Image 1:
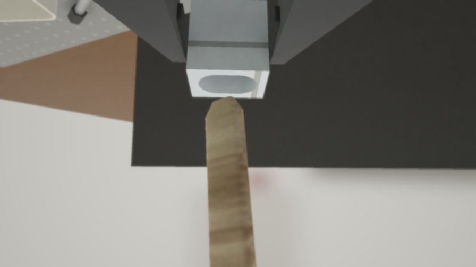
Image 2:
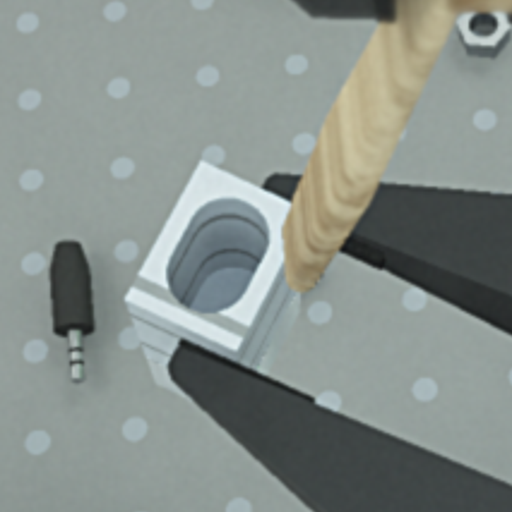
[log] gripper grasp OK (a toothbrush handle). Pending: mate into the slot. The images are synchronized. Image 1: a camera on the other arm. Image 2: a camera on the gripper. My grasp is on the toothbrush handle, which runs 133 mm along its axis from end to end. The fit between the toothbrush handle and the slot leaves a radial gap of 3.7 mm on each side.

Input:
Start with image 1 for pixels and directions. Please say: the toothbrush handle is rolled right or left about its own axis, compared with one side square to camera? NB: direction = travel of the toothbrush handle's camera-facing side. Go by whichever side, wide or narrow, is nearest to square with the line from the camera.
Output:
Left
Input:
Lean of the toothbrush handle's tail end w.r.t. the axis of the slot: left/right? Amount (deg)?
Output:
4° right
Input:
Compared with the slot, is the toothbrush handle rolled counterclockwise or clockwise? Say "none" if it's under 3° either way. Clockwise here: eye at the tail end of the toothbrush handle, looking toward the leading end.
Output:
Counterclockwise
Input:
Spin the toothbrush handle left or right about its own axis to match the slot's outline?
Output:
Right
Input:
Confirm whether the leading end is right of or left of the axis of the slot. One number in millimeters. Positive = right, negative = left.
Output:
-1
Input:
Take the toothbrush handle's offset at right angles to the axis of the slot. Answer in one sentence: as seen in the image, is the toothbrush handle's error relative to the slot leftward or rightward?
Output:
Its error is leftward.
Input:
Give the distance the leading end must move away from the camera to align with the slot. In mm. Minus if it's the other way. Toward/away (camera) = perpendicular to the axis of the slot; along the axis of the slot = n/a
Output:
+11
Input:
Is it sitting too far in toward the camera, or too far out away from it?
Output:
Too far in toward the camera
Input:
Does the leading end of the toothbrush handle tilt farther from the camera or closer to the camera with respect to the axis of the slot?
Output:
Farther
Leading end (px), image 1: (223, 101)
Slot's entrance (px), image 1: (227, 84)
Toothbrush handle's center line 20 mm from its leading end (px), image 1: (227, 176)
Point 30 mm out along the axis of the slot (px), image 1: (226, 183)
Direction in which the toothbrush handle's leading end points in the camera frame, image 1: [-0.07, -0.90, 0.43]
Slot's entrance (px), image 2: (218, 254)
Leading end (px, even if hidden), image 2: (296, 259)
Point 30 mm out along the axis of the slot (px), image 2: (210, 181)
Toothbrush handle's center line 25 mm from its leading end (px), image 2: (316, 220)
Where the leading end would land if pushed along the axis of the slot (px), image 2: (294, 281)
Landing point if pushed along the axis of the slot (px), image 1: (224, 64)
